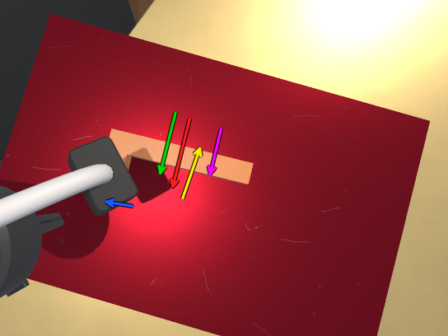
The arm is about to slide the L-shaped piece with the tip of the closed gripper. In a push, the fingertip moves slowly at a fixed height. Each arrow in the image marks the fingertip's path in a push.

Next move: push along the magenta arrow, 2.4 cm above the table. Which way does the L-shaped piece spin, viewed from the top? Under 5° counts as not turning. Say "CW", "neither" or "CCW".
CW
